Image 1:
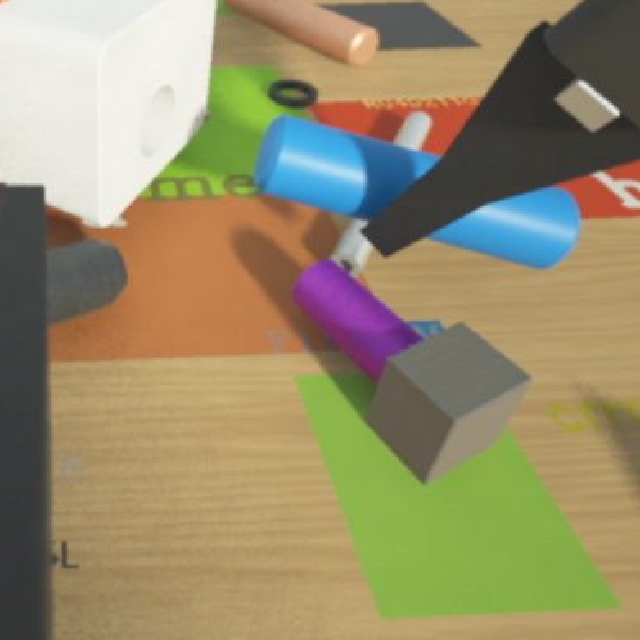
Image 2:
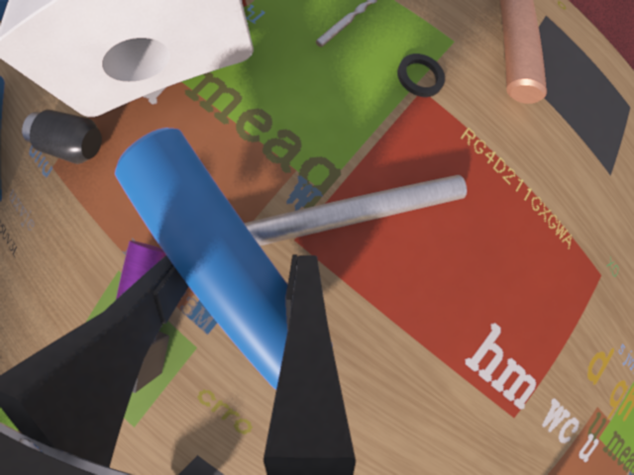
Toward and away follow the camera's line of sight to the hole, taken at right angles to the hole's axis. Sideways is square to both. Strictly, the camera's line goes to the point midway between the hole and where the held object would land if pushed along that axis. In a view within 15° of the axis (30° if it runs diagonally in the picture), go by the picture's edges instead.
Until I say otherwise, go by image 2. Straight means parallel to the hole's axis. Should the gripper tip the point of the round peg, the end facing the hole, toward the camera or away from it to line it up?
Away from it

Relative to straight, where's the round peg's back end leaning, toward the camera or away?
It's leaning away from the camera.

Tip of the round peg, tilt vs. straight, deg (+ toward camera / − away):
2°

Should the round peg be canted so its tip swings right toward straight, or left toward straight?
Right

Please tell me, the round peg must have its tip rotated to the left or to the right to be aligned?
To the right.

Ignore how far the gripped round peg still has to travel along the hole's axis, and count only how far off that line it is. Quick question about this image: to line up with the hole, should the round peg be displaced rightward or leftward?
It should be displaced leftward.

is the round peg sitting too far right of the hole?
yes

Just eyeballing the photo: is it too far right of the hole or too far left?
It's too far right.
